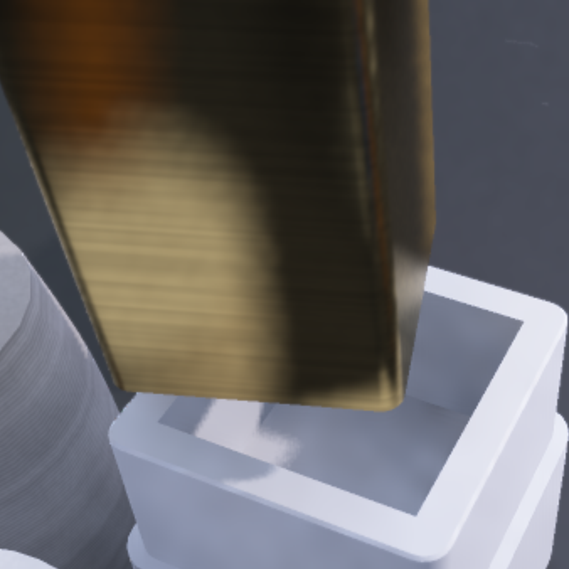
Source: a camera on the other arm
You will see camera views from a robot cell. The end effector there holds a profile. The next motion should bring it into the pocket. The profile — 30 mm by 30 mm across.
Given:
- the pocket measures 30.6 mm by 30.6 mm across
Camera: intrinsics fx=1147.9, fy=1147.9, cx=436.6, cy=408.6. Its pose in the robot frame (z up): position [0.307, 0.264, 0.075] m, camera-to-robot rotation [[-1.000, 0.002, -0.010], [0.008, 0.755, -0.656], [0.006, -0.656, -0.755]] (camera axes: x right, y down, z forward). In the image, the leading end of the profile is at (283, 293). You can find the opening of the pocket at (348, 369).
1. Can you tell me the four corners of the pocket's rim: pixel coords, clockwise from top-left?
(293, 250), (524, 321), (416, 516), (157, 422)

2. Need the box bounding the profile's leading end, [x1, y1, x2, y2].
[106, 193, 438, 413]

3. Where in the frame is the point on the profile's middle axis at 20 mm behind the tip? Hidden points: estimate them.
(255, 143)

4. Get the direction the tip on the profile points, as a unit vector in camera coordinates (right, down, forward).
[0.02, 0.63, 0.78]

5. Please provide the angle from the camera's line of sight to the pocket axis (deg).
43

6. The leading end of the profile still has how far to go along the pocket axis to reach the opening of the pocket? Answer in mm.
9.2 mm

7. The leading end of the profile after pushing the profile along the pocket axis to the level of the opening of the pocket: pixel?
(290, 352)

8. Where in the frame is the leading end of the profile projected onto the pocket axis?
(343, 310)

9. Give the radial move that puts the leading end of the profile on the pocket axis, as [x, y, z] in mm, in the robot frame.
[-6.6, 2.6, 0.0]

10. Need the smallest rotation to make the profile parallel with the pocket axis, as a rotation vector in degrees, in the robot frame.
[2, -2, 0]

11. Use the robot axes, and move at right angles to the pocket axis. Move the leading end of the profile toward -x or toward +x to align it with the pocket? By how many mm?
6.6 mm -x

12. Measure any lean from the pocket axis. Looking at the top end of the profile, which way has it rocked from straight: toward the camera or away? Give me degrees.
Toward the camera, 2°

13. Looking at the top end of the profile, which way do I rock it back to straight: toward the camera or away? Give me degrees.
Away from the camera, 2°

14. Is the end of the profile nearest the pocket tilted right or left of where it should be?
right

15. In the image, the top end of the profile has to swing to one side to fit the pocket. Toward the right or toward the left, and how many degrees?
Toward the right, 2°

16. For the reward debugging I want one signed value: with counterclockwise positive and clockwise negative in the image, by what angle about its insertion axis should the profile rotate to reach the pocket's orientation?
-17°

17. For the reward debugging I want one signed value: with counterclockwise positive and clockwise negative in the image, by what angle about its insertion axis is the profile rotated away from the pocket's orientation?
17°

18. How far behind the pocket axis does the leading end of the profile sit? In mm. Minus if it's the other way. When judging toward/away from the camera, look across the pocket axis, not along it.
3.5

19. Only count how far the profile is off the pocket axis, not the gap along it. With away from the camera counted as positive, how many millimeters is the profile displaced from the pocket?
3.5 mm
